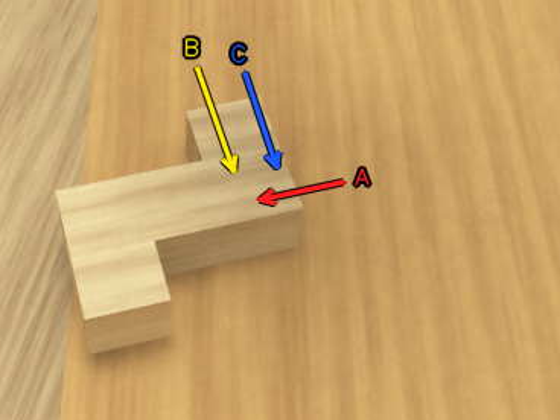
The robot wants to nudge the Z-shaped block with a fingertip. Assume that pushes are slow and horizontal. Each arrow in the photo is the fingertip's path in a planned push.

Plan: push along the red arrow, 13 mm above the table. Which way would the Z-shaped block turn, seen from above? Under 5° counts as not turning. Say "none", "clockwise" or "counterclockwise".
none

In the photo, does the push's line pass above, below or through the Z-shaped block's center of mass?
Through it

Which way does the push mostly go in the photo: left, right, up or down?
left

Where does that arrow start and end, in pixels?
From [342, 182] to [260, 199]
